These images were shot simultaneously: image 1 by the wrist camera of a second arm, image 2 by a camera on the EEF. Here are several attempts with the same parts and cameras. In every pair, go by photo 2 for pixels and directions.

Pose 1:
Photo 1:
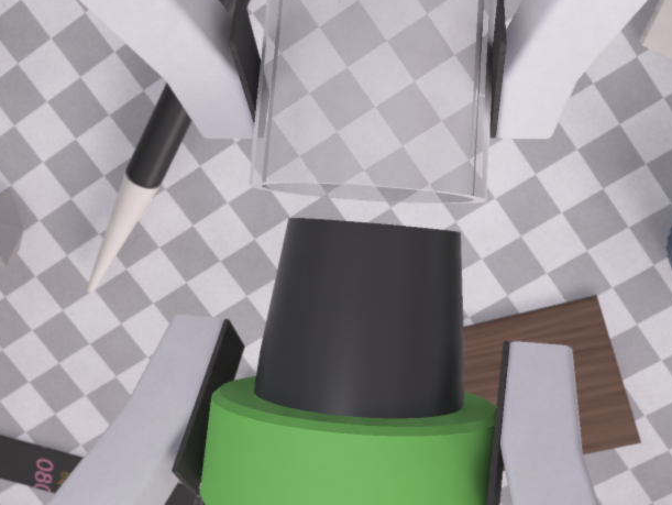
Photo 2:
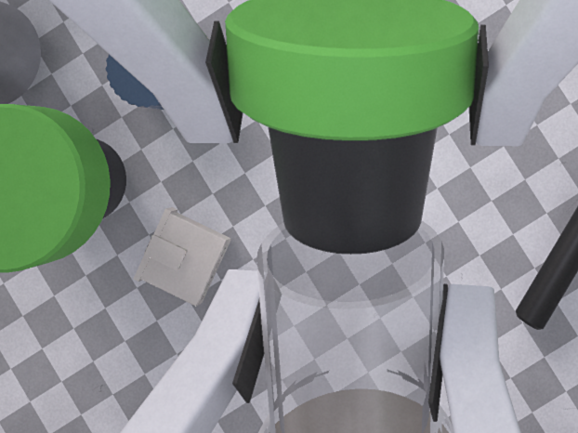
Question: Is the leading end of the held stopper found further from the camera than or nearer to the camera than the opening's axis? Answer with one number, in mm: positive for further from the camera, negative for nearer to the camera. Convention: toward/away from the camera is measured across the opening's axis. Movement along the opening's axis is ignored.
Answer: +5.5
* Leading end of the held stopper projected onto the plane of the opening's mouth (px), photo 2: [353, 235]

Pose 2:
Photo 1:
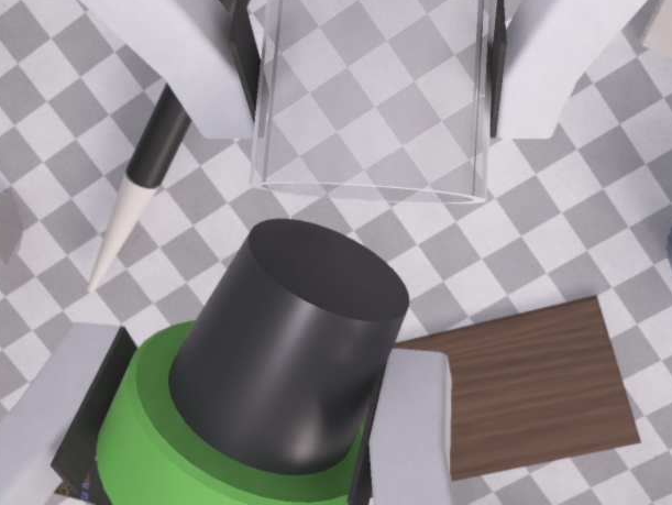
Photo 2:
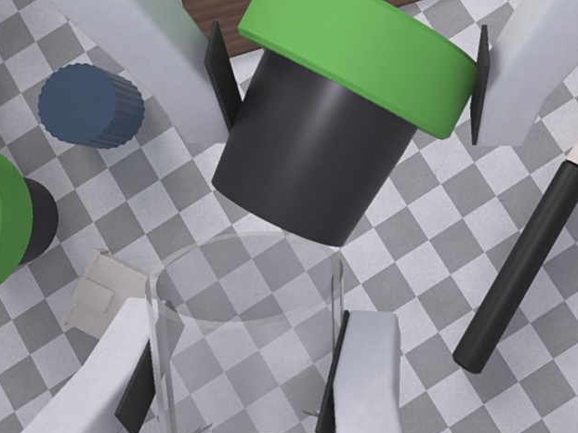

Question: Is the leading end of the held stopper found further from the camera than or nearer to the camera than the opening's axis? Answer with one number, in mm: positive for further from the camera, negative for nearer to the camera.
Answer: +1.6
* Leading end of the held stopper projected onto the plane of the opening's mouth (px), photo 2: [281, 266]

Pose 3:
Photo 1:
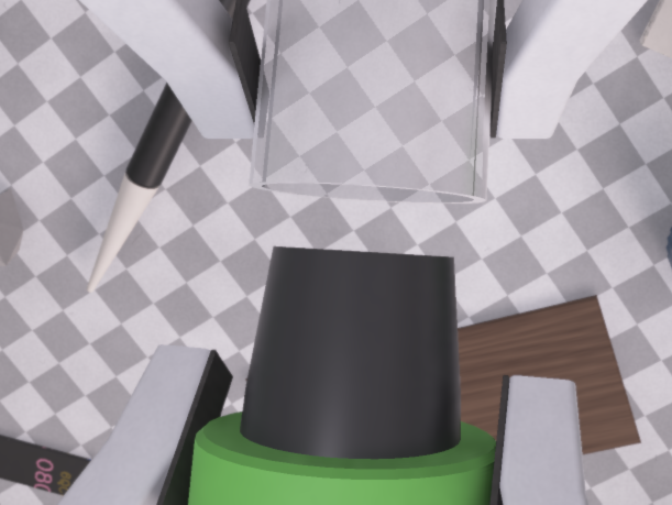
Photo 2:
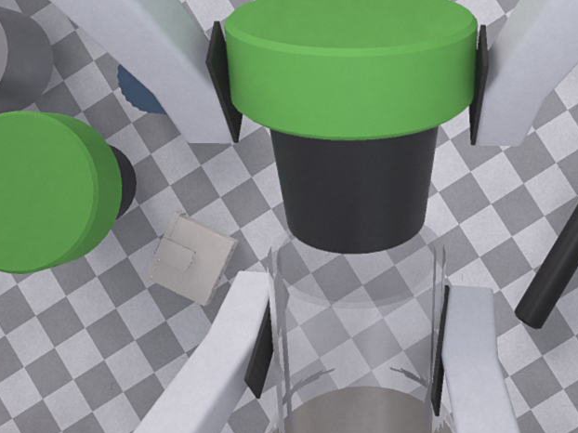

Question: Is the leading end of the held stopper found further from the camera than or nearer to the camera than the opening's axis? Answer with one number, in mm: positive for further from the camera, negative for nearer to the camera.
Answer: 0.0
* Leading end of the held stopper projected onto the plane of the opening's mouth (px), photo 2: [357, 253]

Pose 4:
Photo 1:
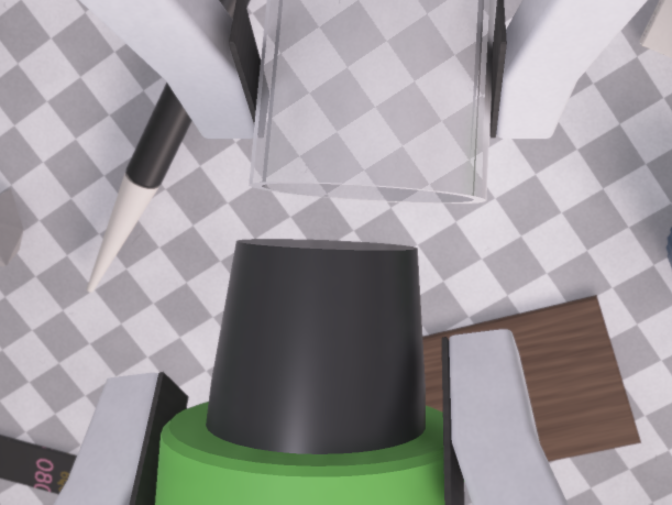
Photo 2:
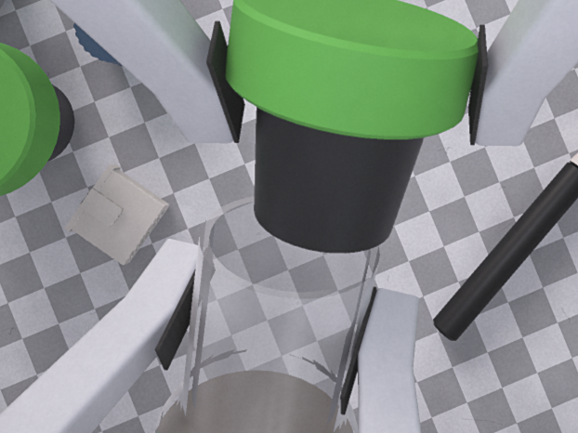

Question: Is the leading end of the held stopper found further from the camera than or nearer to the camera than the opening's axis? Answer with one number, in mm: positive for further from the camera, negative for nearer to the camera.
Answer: -1.4
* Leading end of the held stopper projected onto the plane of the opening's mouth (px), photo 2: [317, 249]
